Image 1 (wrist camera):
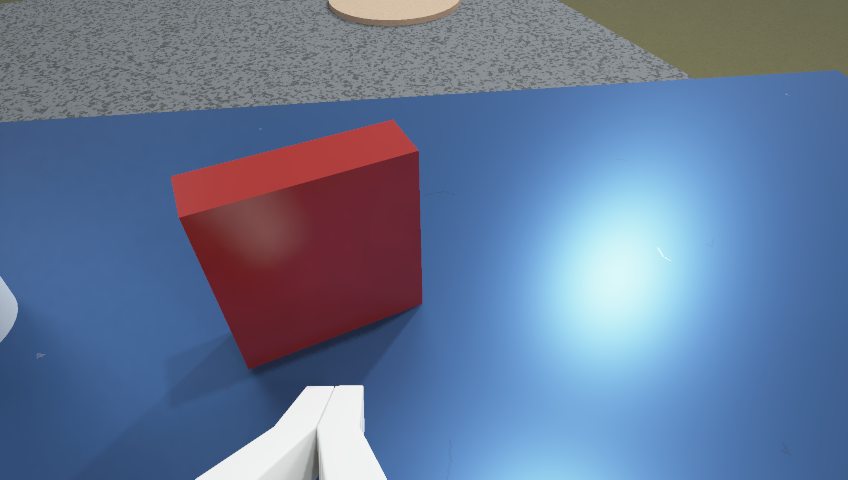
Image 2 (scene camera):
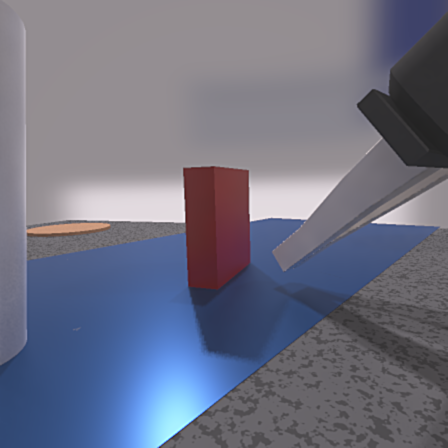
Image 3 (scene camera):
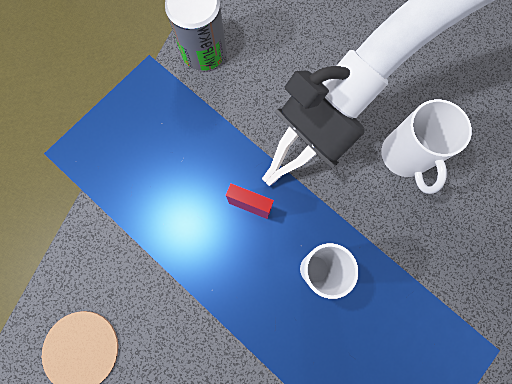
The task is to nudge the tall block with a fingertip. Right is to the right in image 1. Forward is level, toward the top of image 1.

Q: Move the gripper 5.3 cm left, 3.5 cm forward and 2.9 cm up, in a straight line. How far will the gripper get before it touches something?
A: About 3.4 cm

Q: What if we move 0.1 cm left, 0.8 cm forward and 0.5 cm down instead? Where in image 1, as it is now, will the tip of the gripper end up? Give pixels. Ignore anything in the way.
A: (336, 390)
